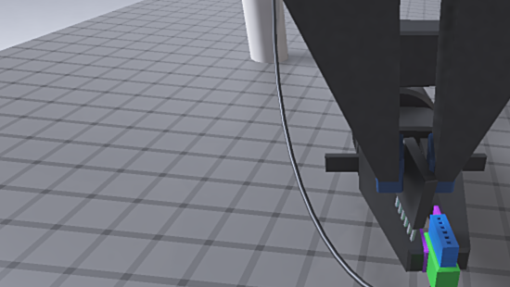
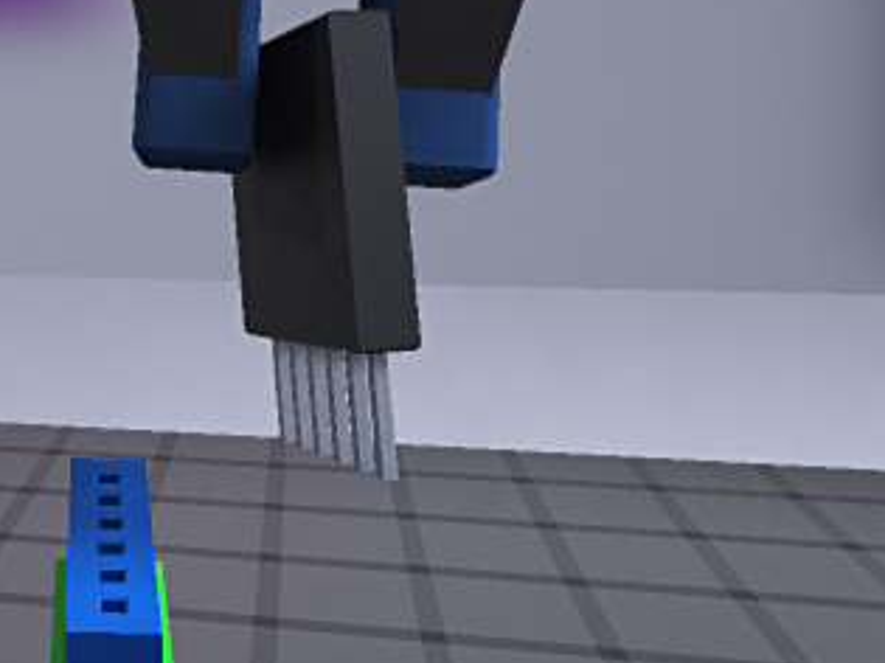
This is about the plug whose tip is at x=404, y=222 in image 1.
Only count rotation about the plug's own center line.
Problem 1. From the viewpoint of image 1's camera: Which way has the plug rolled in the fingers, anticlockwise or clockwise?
anticlockwise

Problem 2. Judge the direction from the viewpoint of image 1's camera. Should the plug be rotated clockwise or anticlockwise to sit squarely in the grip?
clockwise

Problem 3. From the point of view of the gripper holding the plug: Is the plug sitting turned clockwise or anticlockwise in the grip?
anticlockwise
